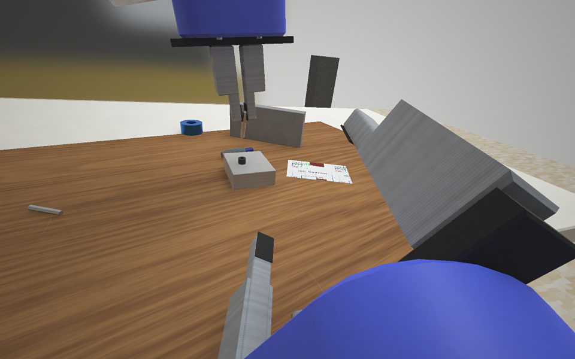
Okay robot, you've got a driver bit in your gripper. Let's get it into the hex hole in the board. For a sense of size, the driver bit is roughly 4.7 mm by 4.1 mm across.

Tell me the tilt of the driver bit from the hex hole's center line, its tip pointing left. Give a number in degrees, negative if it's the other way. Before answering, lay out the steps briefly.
Tip at (242, 137)
30 mm back along its center line: (244, 112)
If it were straight, that would be at (242, 109)
The difference has a component of 2.1 px right
At about 0.99 px/mm, that's 2.1 / 0.99 = 2.1 mm
Its tail end leans asin(2.1 / 30) = 4° that way, so its tip points left
So: +4
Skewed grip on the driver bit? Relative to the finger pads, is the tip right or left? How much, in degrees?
7° left
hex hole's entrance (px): (242, 158)
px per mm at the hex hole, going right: 0.8
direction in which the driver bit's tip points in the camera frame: [-0.19, 0.74, 0.64]
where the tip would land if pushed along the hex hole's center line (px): (242, 162)
